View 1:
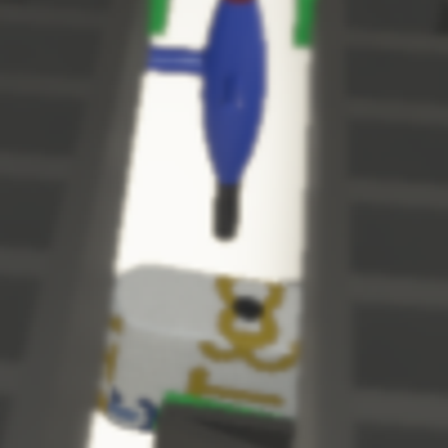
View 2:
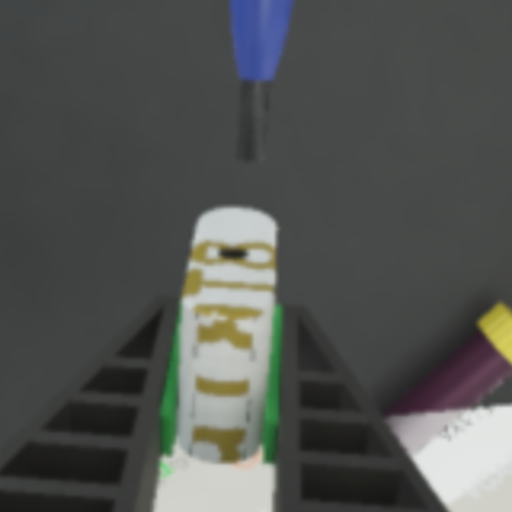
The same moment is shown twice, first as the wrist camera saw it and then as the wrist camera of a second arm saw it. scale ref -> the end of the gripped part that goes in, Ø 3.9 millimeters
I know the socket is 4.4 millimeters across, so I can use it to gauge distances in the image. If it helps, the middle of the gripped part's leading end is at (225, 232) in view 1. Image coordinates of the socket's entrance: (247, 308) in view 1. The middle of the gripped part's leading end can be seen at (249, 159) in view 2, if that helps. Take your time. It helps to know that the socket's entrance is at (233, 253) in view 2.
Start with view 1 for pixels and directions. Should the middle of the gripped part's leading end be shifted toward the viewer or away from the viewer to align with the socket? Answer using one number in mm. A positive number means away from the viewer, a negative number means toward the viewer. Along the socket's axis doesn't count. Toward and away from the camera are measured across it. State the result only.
-0.7
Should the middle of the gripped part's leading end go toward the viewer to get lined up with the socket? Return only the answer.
yes
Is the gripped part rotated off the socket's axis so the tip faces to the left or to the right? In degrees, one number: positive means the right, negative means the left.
7
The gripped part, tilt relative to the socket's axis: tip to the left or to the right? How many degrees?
right, 7°
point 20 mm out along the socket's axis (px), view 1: (275, 203)
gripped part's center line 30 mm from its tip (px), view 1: (235, 52)
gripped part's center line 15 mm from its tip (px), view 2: (258, 45)
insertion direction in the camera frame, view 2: [-0.04, 0.88, 0.47]
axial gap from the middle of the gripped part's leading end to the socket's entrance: 11.9 mm
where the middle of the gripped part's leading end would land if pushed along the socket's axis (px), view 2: (244, 240)
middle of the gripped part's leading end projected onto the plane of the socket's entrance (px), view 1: (210, 294)
